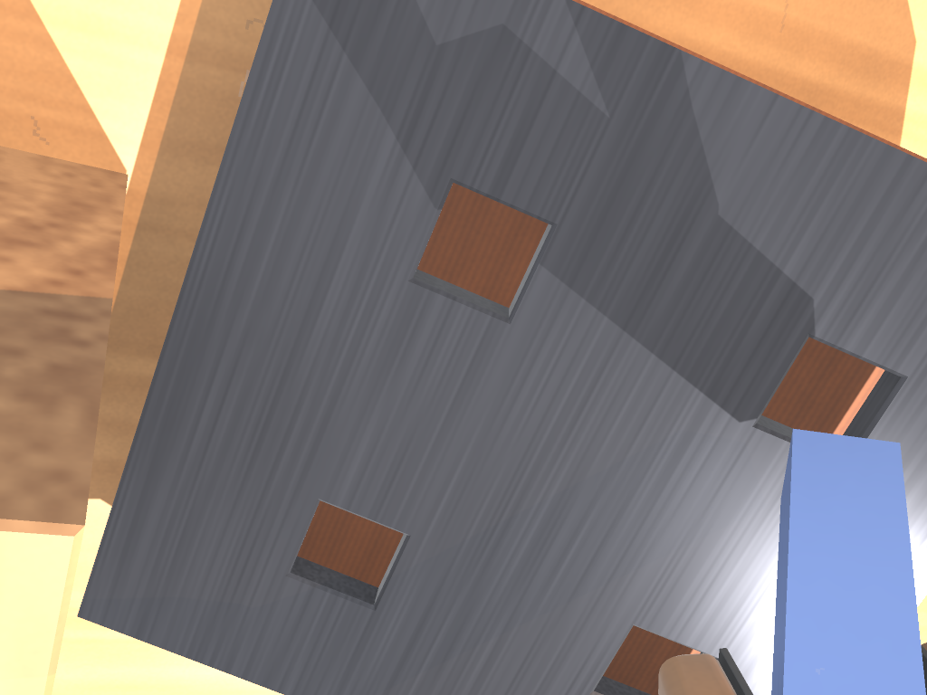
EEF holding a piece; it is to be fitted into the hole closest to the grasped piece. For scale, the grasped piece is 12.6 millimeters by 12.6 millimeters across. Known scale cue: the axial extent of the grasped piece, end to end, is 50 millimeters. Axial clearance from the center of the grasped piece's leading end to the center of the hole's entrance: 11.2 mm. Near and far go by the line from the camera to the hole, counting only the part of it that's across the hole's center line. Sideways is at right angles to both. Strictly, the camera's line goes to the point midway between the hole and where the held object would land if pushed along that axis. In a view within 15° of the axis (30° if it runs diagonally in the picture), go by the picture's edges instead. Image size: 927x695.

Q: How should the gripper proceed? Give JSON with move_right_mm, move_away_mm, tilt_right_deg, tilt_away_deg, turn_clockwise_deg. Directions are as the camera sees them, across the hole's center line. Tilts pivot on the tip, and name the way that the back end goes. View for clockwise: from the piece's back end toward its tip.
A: {"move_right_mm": 4.4, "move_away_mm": -2.9, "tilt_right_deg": 21, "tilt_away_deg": -4, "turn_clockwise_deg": 25}
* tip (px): (837, 472)
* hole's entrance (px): (828, 402)
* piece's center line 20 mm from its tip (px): (840, 592)
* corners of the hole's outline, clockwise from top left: (810, 338), (902, 378), (846, 462), (757, 424)
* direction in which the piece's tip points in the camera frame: [0.30, -0.57, 0.76]
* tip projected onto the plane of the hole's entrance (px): (811, 434)
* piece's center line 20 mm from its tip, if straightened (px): (897, 560)
